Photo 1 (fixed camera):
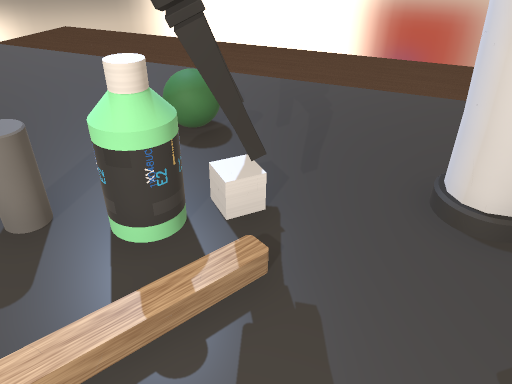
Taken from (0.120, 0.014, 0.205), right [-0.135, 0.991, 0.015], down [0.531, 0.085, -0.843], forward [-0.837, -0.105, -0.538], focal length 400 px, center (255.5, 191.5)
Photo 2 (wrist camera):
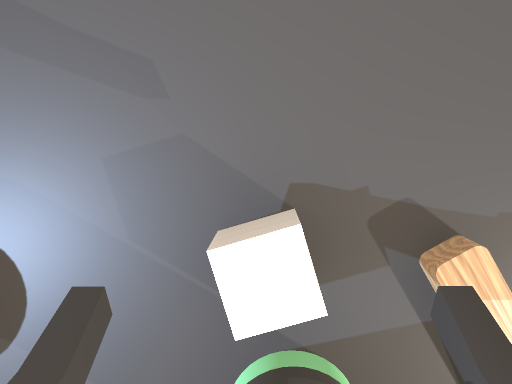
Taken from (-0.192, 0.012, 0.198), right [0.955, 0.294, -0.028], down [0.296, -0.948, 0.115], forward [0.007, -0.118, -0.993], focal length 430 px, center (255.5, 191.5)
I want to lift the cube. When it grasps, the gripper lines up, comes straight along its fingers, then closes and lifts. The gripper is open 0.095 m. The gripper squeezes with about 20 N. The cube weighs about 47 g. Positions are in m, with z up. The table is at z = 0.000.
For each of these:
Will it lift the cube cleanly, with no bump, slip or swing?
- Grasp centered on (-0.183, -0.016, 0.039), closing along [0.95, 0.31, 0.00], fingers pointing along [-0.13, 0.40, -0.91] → No.
